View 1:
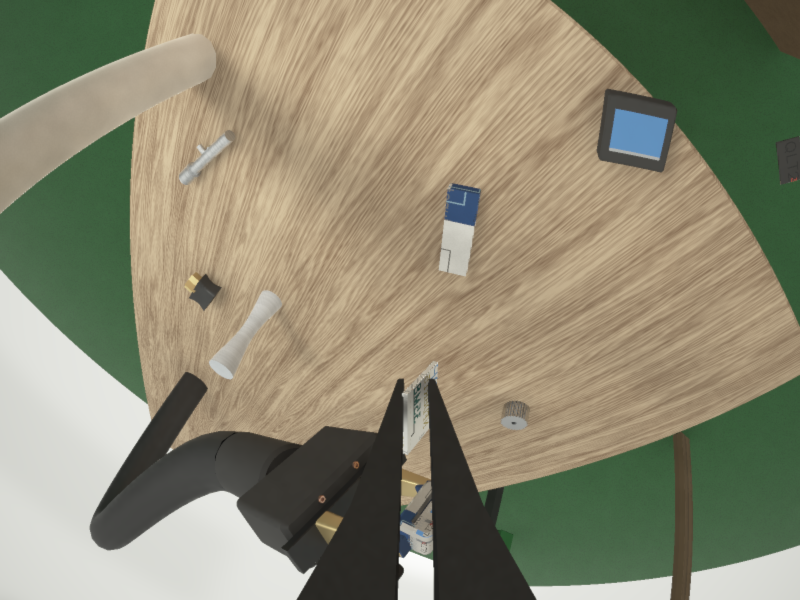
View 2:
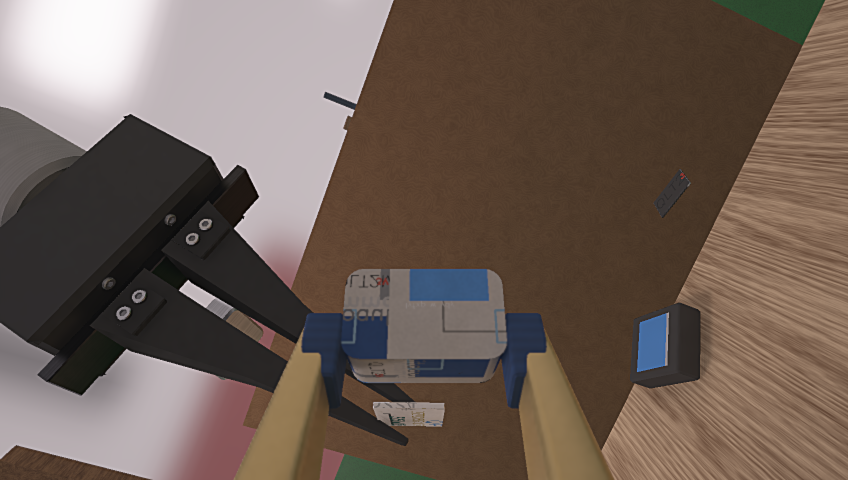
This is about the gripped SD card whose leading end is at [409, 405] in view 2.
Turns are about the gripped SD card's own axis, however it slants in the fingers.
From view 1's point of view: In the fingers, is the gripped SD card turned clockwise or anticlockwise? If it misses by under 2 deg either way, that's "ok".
Clockwise

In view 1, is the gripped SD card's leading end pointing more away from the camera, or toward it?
Away

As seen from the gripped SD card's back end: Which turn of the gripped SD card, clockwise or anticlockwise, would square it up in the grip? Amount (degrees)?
29.8 deg anticlockwise

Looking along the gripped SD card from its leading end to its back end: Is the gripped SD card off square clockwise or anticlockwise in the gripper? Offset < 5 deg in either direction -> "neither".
Anticlockwise

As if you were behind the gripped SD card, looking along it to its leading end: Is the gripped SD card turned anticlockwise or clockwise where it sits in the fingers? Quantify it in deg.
29.8 deg clockwise

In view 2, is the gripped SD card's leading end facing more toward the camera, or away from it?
Toward
